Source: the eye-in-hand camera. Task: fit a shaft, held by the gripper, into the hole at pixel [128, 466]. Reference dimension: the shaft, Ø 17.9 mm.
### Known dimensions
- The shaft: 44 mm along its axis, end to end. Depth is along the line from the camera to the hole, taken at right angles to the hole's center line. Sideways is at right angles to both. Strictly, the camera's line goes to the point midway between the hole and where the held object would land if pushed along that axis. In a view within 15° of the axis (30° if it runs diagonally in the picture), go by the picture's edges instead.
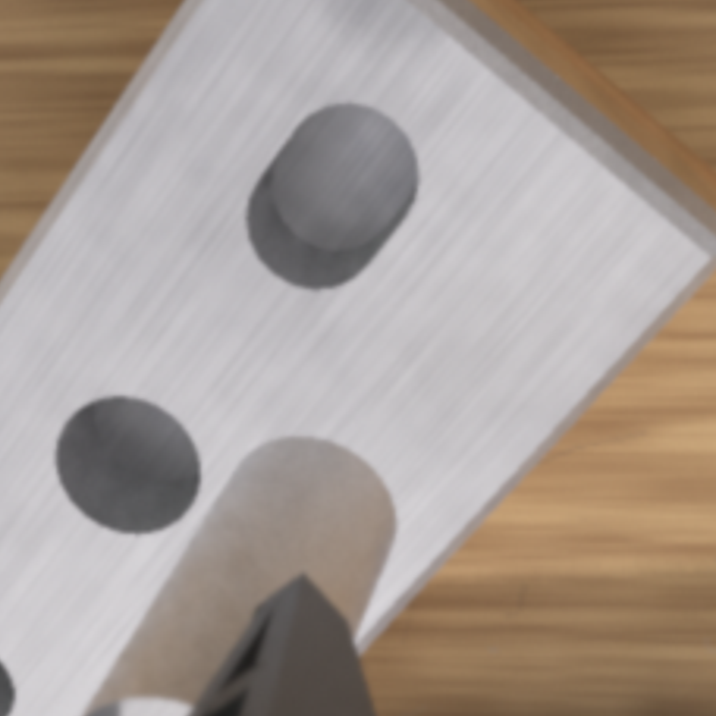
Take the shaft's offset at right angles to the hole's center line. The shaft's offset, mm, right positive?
20 mm

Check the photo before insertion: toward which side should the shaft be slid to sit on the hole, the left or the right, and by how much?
The left, 20 mm

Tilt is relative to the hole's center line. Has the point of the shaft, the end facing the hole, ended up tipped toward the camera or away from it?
Toward the camera

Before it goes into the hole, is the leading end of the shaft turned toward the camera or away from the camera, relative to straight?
toward

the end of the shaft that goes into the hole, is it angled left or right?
right

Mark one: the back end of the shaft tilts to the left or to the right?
left

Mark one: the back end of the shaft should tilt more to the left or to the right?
right

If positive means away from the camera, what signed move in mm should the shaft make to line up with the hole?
+19 mm

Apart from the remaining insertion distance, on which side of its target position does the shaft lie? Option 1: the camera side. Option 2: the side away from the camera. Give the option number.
1
